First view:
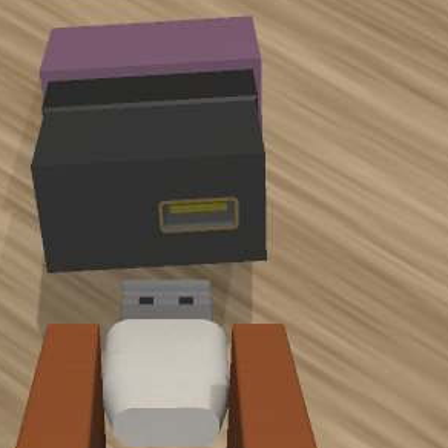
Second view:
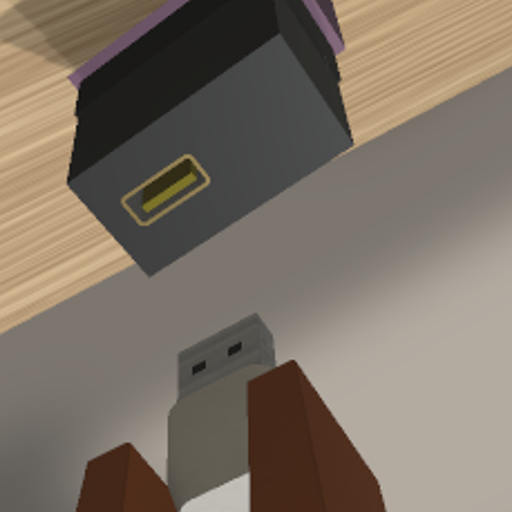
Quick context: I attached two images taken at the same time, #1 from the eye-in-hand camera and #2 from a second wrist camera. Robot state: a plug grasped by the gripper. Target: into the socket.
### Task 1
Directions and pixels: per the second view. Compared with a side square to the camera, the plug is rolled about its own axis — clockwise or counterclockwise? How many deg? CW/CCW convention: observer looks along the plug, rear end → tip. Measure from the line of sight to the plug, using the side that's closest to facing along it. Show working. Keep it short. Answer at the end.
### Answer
Across its tip, its midline runs from x=186, y=364 to x=265, y=323
Square to the camera, that would run from x=178, y=346 to x=271, y=342
So it's rolled about 30° counterclockwise
So: Counterclockwise, 30°
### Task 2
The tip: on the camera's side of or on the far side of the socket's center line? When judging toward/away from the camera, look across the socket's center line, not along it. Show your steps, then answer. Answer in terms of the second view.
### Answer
The second view: tip at x=225, y=344, socket at x=165, y=190
The first view: tip at x=166, y=292, socket at x=199, y=215
Let g be the gap along the axis, d the offset away from the second view's camera, and s the offset to the right in the second view
s ≈ 8.2 mm
In the second view it looks 18.8 mm out along the axis: 0.46 g + 0.89 d - 0.05 s = 18.8
In the first view it looks 10.3 mm out along the axis: 0.45 g - 0.72 d - 0.53 s = 10.3
Solving: g = 36.7 mm, d = 2.6 mm
So: Far side
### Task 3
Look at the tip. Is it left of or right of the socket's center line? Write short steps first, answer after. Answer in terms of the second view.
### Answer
Tip at x=225, y=344, socket at x=165, y=190
Gap along the axis ≈ 36.6 mm
Pushed straight in, it lands at x=219, y=207
Its miss has a component of 53.5 px right
Scale that way ≈ 6.54 px/mm
Offset = 53.5 / 6.54 = 8.2 mm
So: Right
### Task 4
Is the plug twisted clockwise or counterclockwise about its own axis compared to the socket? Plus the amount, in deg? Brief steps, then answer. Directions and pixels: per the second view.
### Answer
Across its tip, its midline runs from x=186, y=364 to x=265, y=323
Matched to the socket, that would run from x=187, y=366 to x=263, y=321
So it's rolled about 4° clockwise
So: Clockwise, 4°
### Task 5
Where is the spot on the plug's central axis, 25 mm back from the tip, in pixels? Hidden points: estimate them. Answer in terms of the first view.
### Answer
x=166, y=402
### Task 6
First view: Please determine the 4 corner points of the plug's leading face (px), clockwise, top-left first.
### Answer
x=122, y=278, x=210, y=278, x=209, y=306, x=123, y=306
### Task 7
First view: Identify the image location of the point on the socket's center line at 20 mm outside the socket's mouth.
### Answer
x=202, y=274
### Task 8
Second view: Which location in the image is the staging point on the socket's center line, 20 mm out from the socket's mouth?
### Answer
x=163, y=259
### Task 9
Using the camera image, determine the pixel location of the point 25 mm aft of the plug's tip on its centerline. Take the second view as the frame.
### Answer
x=230, y=473
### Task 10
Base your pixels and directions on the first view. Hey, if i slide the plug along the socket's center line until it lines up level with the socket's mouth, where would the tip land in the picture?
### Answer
x=166, y=178
